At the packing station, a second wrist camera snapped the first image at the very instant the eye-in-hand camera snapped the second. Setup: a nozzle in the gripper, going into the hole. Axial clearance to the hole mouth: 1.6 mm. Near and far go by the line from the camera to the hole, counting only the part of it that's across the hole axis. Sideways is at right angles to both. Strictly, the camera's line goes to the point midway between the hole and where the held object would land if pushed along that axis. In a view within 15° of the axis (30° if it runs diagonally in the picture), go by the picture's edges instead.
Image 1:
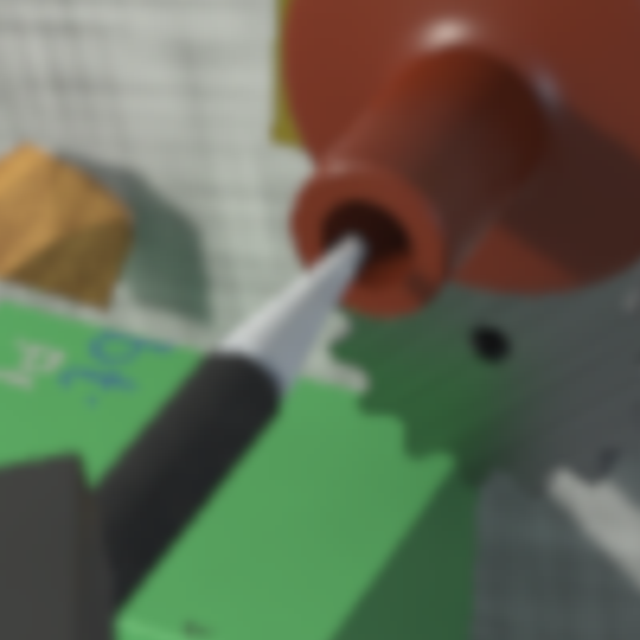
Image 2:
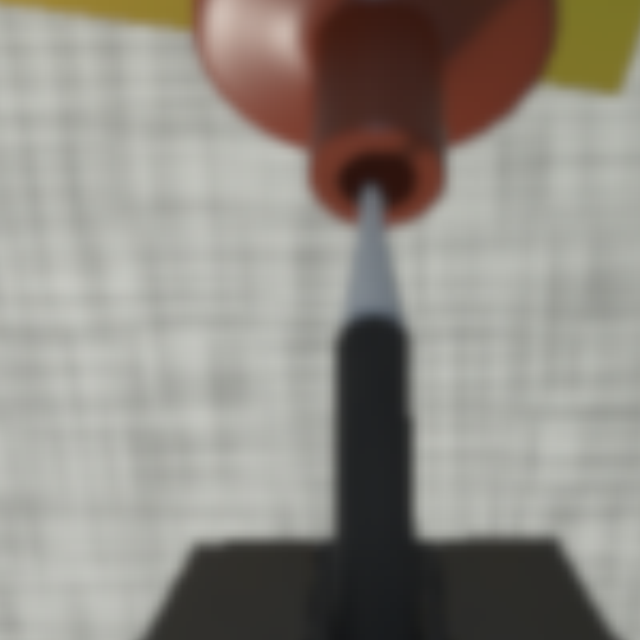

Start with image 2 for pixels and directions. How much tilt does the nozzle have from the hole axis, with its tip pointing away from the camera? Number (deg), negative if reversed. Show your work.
If it were straight, the nozzle would be seen about 42° from end-on
It's seen about 42° from end-on
Its tail end leans 42 - 42 = 0°
Answer: 0
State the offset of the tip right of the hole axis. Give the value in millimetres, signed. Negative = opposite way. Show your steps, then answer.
Tip at (370, 193), hole at (378, 180)
Gap along the axis ≈ 1.6 mm
Pushed straight in, it lands at (370, 181)
Its miss has a component of 7.3 px left
Scale that way ≈ 11.51 px/mm
Offset = 7.3 / 11.51 = 0.6 mm
Answer: -0.6
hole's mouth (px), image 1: (366, 245)
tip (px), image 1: (354, 248)
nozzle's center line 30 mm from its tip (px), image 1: (152, 493)
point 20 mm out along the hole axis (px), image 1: (238, 400)
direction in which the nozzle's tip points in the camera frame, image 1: [0.50, -0.62, 0.61]
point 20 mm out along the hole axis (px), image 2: (380, 344)
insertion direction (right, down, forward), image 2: [-0.01, -0.68, 0.73]
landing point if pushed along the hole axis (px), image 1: (364, 236)
